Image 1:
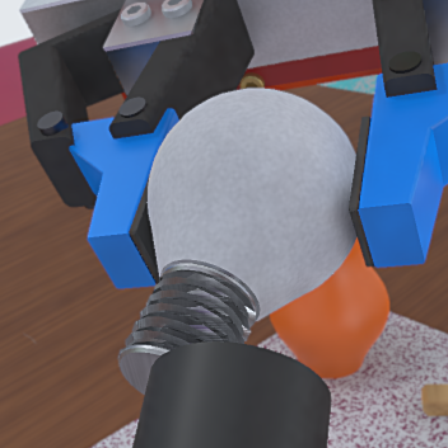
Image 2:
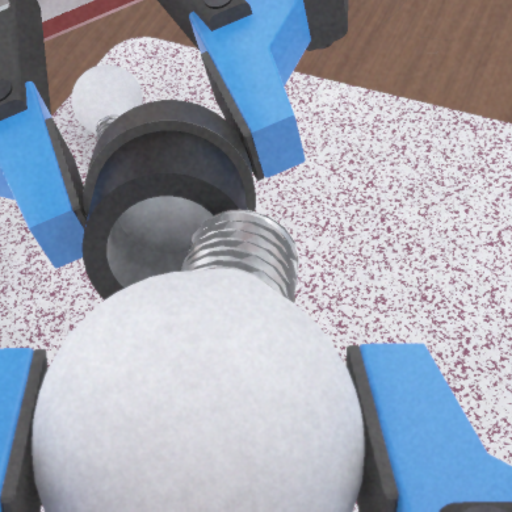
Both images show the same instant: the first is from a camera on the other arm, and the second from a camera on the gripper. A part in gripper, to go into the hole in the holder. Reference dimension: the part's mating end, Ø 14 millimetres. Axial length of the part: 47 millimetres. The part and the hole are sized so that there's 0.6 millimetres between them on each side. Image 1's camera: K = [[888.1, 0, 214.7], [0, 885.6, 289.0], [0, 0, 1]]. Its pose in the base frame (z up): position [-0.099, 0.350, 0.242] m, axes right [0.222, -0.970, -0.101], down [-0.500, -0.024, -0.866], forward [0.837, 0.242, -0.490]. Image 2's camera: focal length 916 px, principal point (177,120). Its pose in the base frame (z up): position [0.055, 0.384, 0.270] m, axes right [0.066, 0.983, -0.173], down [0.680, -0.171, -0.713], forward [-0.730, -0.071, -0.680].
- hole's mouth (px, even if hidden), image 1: (239,391)
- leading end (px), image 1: (167,383)
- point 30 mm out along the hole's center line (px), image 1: (271,199)
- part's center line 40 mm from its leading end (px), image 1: (274,158)
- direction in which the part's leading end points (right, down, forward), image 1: [-0.36, 0.76, -0.53]
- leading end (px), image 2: (244,256)
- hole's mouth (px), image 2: (167,251)
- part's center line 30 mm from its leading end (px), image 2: (201,423)
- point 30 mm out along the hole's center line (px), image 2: (160,400)
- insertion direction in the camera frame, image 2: [0.01, -0.33, 0.94]
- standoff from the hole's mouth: 0.1 cm
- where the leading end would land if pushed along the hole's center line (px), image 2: (243,250)
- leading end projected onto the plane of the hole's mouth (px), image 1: (165,393)
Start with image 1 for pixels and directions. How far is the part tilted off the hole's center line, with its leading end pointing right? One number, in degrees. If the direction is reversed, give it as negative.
-11.8
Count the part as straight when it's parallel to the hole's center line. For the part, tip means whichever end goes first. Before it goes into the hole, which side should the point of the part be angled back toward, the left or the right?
It should be angled back toward the right.
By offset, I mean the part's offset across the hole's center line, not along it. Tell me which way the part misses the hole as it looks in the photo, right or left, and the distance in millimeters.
Left, 9 millimeters
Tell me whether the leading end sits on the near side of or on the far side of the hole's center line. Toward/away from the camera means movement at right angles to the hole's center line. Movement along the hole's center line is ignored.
far side
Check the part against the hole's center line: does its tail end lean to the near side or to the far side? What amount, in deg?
near side, 1.4°
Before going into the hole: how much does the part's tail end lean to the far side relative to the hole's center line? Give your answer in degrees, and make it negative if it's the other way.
-1.4
